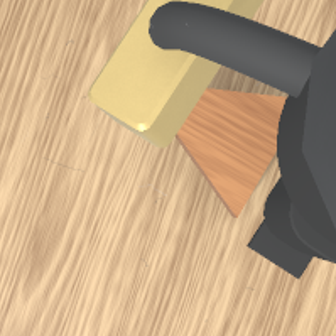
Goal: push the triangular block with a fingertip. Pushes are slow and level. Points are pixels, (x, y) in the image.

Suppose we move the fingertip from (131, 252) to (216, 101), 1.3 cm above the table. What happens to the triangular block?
It slides, and turns clockwise by about 40° (seen from above).
